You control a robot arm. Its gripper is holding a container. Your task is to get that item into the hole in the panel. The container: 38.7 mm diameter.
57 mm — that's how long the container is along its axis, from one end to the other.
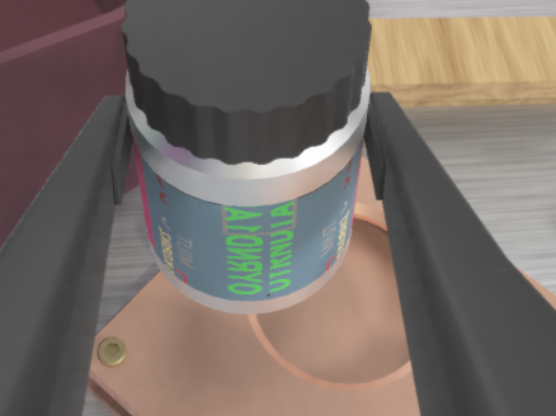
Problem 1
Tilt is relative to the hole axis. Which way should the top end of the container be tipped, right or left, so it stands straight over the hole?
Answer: It should be tipped right.
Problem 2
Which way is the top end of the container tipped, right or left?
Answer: It's tipped left.
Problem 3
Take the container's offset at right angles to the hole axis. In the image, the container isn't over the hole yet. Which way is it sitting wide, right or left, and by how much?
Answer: Left, 21.8 mm
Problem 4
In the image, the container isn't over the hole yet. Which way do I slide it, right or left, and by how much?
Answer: Right, 21.8 mm
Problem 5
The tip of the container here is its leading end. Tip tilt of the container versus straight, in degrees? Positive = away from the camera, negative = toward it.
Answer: -3°
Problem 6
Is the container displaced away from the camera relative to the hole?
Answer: No
